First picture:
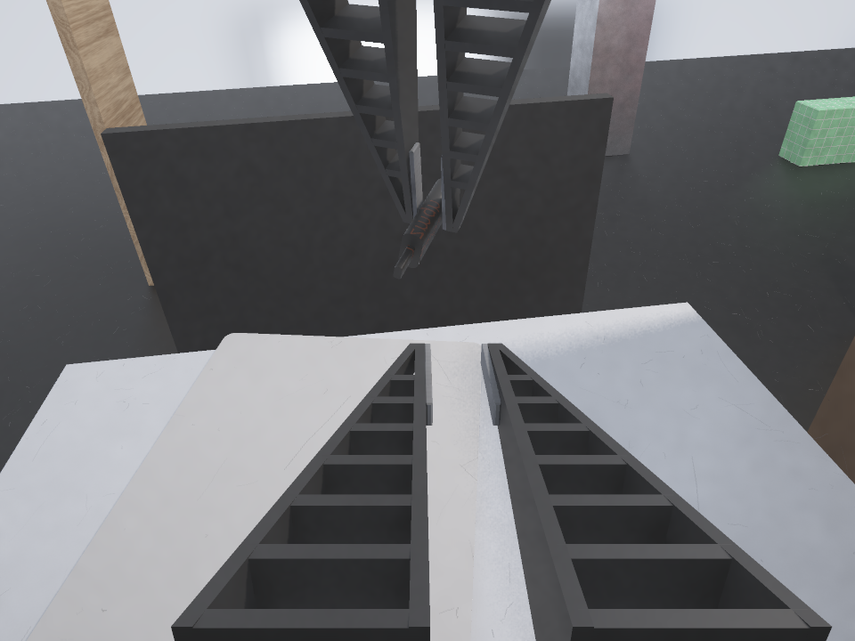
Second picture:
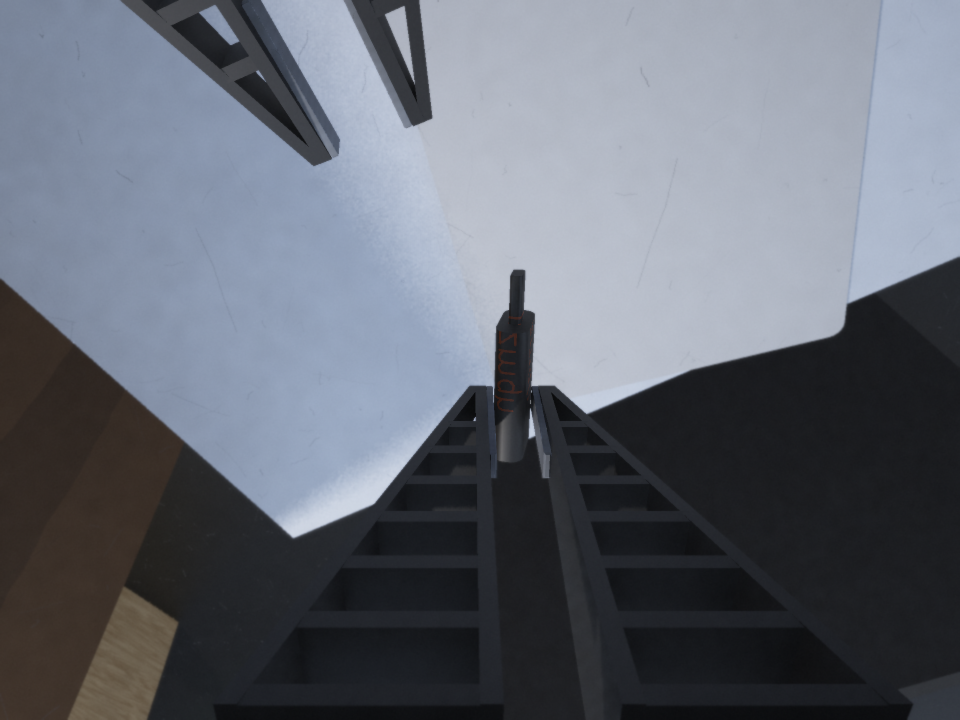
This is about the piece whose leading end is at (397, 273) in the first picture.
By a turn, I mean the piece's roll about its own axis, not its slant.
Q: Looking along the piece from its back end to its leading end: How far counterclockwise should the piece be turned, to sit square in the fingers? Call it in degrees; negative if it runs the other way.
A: -12.8
